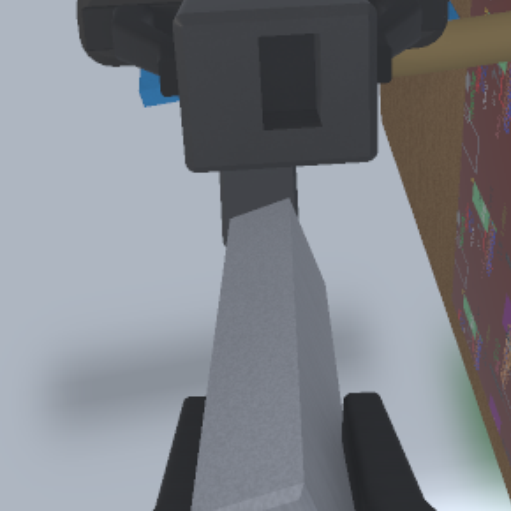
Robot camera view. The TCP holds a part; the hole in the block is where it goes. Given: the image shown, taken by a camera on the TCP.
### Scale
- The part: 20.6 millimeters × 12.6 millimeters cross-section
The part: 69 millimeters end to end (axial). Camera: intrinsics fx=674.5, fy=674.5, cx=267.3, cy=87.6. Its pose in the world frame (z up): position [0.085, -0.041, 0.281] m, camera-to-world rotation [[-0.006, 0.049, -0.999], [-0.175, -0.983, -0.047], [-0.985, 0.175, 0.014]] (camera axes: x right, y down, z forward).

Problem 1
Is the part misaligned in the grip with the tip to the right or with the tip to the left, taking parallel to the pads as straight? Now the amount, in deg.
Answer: 3° right
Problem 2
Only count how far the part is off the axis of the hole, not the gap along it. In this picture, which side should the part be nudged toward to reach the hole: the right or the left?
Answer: It should be nudged toward the right.
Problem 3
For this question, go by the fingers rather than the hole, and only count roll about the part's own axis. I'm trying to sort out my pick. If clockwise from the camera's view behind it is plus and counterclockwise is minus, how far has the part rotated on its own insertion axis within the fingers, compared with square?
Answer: -22°
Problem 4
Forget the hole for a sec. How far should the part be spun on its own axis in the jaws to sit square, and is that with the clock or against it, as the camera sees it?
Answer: 22 degrees with the clock
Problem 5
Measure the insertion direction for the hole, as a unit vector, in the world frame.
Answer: [-0.97, 0.24, 0.00]
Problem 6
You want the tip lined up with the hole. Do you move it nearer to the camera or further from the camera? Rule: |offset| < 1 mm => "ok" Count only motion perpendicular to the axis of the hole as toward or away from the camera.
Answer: nearer
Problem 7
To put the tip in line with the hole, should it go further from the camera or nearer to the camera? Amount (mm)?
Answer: 28.7 mm nearer
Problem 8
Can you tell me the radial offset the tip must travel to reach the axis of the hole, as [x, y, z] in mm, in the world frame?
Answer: [6.8, 27.8, -8.8]
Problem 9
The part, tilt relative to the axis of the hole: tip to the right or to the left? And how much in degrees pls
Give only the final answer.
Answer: 3° right
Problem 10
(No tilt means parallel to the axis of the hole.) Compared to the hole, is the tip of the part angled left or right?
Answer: Right.
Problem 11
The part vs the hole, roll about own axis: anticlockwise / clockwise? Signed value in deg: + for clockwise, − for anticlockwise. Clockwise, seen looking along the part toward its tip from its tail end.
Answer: -18
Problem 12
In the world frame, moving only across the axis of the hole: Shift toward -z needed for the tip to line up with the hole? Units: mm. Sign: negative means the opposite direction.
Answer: +8.8
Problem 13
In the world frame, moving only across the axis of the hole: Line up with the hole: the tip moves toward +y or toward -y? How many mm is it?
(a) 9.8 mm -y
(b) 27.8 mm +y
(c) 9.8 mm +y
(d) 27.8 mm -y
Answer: b
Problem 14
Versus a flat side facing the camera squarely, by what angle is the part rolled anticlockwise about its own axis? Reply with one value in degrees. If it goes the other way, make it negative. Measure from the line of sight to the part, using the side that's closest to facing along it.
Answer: +21
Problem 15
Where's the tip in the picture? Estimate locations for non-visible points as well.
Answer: (278, 249)
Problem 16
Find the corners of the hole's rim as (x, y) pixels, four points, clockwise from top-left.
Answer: (258, 36), (320, 33), (322, 126), (263, 130)
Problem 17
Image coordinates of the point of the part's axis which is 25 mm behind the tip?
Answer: (279, 325)
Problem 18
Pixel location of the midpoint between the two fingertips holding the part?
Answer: (282, 421)
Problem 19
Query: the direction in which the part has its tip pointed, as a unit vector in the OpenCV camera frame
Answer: [0.01, -0.27, 0.96]
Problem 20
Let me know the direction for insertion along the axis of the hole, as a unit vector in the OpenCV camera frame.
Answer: [-0.04, -0.28, 0.96]
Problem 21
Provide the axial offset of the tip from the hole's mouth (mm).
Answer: 19.1
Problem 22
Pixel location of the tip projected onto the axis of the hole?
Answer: (298, 110)
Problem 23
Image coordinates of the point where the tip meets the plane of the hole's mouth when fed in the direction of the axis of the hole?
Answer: (273, 207)
